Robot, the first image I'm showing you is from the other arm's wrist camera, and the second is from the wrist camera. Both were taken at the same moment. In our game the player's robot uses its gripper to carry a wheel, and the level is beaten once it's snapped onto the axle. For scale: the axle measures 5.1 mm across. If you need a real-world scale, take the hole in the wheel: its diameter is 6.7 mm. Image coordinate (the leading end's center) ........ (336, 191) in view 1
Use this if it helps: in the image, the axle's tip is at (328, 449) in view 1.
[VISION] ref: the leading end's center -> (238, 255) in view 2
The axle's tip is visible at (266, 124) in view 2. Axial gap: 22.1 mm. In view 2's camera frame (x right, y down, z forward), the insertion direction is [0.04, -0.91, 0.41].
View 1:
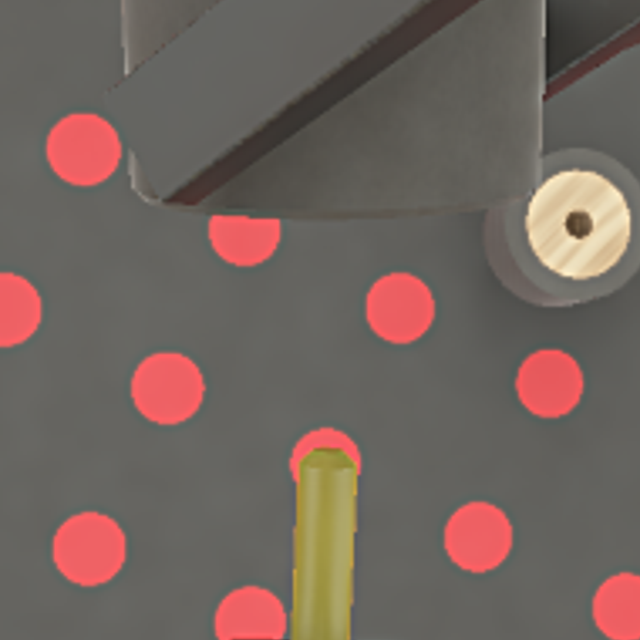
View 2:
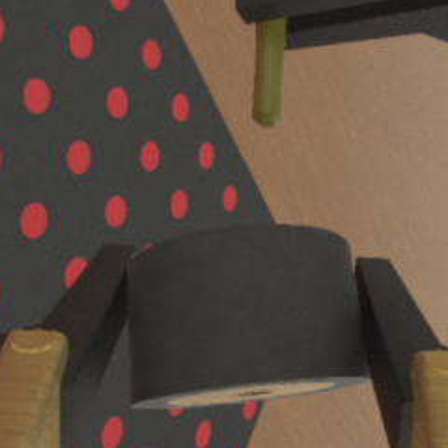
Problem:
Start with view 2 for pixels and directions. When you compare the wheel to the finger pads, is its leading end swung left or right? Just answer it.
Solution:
Left
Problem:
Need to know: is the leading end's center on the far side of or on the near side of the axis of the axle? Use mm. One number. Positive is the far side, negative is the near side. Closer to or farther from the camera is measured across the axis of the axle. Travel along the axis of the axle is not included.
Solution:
2
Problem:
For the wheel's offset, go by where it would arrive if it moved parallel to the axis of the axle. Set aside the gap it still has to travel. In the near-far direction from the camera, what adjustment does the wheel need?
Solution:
Move it nearer the camera.
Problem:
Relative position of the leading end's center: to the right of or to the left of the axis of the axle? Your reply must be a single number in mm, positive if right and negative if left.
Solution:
-3
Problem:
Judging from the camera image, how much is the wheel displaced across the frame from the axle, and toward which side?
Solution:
3 mm toward the left
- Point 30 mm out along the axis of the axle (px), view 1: (343, 94)
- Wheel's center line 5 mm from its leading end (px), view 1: (335, 132)
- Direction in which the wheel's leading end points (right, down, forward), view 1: [0.01, 0.96, 0.28]
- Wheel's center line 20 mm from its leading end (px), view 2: (251, 388)
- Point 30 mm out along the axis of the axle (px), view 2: (257, 305)
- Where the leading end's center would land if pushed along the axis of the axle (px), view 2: (246, 126)
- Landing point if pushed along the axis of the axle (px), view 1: (325, 442)
